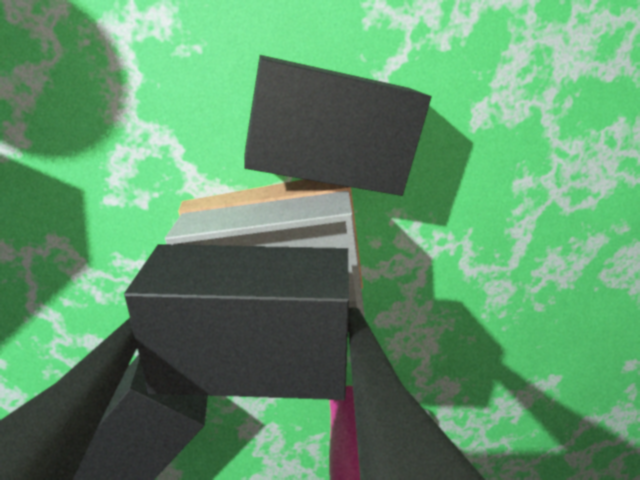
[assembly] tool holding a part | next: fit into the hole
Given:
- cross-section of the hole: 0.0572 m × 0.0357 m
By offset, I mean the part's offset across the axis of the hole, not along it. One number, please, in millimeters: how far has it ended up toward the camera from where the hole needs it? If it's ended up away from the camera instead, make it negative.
+2.1 mm
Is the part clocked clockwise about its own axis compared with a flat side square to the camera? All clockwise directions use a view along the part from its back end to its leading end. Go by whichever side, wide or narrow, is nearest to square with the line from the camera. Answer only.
no
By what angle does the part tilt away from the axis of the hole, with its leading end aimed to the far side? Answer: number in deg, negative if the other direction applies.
-5
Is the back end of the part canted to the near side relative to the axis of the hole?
no
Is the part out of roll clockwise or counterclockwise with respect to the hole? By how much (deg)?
clockwise, 8°
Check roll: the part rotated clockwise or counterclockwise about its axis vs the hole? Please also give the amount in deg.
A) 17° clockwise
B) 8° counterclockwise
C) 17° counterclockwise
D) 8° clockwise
D
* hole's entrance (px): [268, 279]
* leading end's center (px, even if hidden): [256, 293]
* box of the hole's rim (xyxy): [173, 221, 357, 332]
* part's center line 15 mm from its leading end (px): [247, 324]
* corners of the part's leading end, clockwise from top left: [159, 244], [346, 248], [344, 338], [176, 333]
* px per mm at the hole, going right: 2.9
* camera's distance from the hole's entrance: 16.5 cm
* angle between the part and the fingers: 5°
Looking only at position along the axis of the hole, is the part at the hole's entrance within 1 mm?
no
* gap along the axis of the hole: 0.0135 m
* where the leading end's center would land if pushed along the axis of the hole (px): [261, 272]
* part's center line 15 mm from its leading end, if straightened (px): [250, 321]
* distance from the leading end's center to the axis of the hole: 0.0036 m
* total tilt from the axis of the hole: 5°
